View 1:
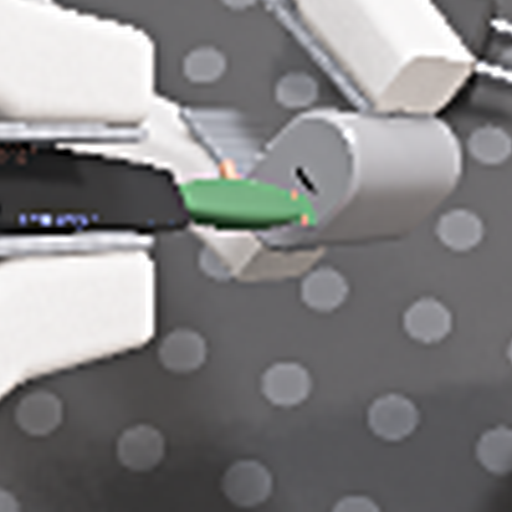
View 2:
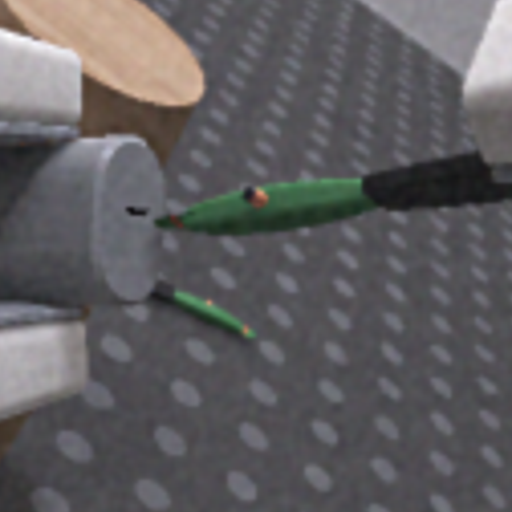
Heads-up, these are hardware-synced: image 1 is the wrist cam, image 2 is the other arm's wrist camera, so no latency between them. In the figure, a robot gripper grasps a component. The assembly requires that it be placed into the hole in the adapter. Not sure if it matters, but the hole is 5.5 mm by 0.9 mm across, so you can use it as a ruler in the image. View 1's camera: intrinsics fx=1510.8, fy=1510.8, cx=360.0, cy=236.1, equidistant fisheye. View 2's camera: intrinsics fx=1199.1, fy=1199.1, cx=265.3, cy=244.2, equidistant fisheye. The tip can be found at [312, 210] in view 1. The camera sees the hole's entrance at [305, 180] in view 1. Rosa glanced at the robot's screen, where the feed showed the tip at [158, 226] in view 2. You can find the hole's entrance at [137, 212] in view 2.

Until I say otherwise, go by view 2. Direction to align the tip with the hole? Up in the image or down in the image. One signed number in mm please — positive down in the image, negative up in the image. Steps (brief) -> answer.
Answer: Tip at [158, 226], hole at [137, 212]
Gap along the axis ≈ 0.4 mm
Pushed straight in, it lands at [155, 226]
Its miss has a component of 14.6 px down in the image
Scale that way ≈ 8.09 px/mm
Offset = 14.6 / 8.09 = 1.8 mm
Answer: -1.8

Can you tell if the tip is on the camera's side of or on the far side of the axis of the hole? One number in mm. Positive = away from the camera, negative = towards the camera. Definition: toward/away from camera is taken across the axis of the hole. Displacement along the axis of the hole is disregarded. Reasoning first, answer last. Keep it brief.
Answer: View 2: tip at [158, 226], hole at [137, 212]
View 1: tip at [312, 210], hole at [305, 180]
Let g be the gap along the axis, d the offset away from view 2's camera, and s the offset downward in view 2
s ≈ 1.8 mm
In view 2 it looks 2.5 mm out along the axis: 0.79 g + 0.61 d = 2.5
In view 1 it looks -0.8 mm out along the axis: 0.58 g - 0.56 d + 0.59 s = -0.8
Solving: g = 0.3 mm, d = 3.7 mm
Answer: 3.7

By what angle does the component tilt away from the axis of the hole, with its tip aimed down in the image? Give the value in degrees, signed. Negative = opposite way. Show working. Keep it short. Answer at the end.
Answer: Tip at [158, 226]
30 mm back along its center line: [372, 194]
If it were straight, that would be at [374, 223]
The difference has a component of 29.4 px up in the image
At about 8.96 px/mm, that's 29.4 / 8.96 = 3.3 mm
Its rear end leans asin(3.3 / 30) = 6° that way, so its tip points down in the image
Answer: 6
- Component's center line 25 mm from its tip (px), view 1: [202, 202]
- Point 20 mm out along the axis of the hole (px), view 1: [208, 184]
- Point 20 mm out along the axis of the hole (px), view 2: [277, 209]
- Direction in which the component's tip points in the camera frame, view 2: [-0.85, 0.11, 0.52]
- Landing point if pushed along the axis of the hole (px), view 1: [313, 210]

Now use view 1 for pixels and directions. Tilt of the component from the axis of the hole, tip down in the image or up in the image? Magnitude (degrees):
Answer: 4° down

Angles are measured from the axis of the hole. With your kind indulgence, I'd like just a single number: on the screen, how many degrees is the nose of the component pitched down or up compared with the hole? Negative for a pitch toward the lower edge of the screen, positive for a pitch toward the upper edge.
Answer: -4°

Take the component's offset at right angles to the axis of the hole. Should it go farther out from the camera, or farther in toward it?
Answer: Farther out from the camera, 1.1 mm.
